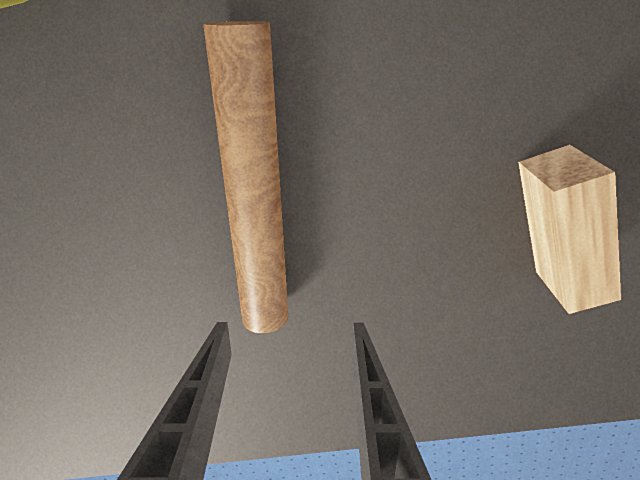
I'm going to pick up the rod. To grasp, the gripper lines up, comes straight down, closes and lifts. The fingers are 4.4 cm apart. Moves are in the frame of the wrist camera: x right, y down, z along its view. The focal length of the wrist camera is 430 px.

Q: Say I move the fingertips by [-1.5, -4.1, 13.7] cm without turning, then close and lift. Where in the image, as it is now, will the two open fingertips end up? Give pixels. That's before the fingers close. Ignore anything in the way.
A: [249, 231] and [314, 231]

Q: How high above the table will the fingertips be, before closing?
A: 1.3 cm

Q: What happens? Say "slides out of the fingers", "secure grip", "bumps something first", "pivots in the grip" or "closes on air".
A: bumps something first

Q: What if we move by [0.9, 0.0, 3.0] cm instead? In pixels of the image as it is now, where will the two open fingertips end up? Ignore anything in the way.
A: [265, 322] and [367, 322]

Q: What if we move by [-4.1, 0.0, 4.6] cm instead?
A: [162, 316] and [257, 316]
